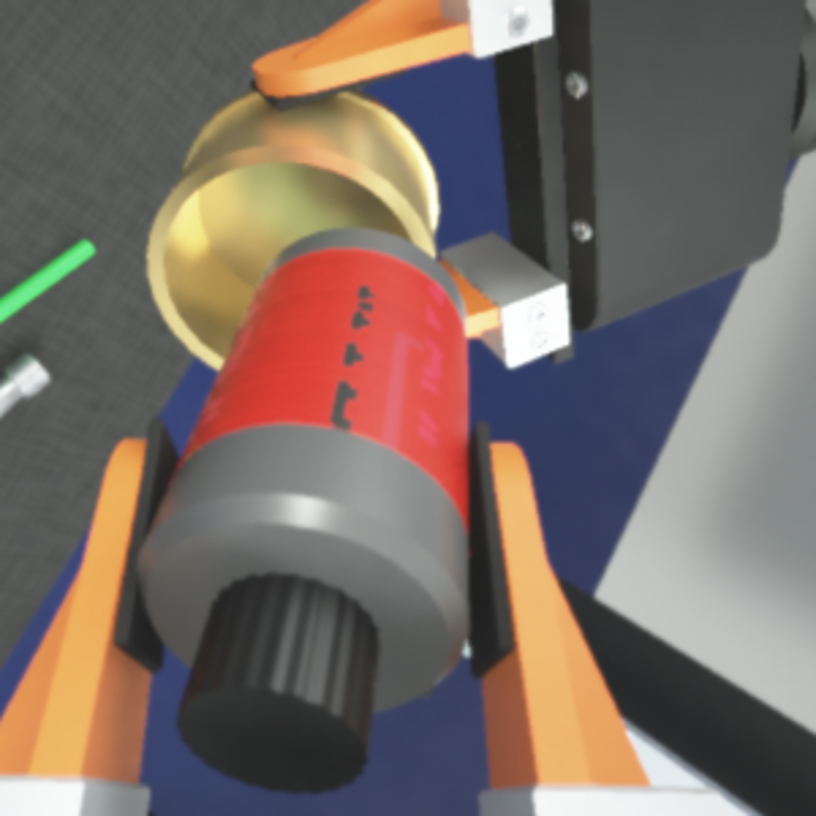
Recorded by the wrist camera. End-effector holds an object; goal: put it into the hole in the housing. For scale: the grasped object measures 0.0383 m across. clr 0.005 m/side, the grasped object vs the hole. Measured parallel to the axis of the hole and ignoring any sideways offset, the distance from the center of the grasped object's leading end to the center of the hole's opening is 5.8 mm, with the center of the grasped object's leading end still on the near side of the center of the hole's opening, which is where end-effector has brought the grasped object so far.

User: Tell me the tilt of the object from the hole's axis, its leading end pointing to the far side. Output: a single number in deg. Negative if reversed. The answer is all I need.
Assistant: -1

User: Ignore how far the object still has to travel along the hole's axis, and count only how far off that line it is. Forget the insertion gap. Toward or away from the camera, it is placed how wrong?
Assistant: Too far away from the camera

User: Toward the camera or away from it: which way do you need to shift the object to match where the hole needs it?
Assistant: Toward
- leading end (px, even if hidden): (359, 315)
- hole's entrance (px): (290, 280)
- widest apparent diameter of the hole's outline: 258 px
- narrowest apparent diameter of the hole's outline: 216 px
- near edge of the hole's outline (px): (305, 163)
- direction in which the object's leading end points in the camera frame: [0.15, -0.50, 0.85]
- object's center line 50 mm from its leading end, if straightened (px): (341, 548)
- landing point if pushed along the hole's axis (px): (360, 297)
